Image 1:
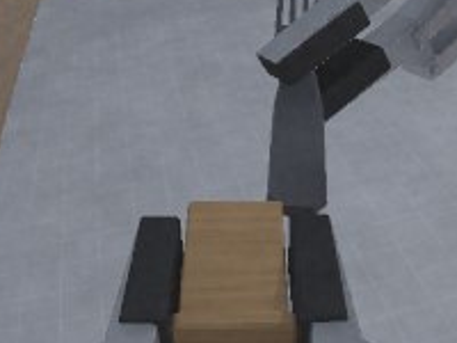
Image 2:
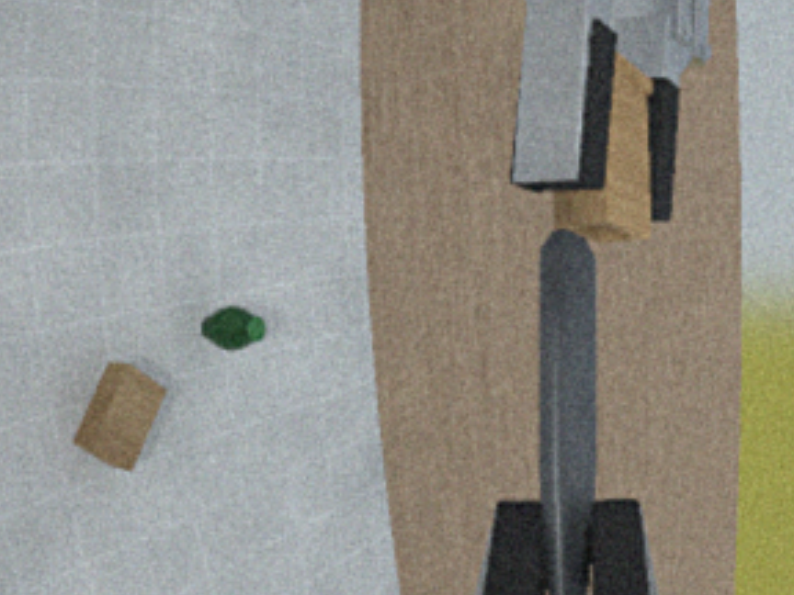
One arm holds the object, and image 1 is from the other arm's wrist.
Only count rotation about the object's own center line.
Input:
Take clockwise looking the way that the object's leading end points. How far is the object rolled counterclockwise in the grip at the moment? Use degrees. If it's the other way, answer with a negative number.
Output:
30
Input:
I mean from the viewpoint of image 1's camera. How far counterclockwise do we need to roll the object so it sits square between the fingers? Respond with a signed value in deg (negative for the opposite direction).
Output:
30
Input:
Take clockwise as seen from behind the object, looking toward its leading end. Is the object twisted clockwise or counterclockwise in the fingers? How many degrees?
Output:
30 deg counterclockwise
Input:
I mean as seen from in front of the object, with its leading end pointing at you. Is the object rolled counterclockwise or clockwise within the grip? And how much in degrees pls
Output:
30 deg clockwise
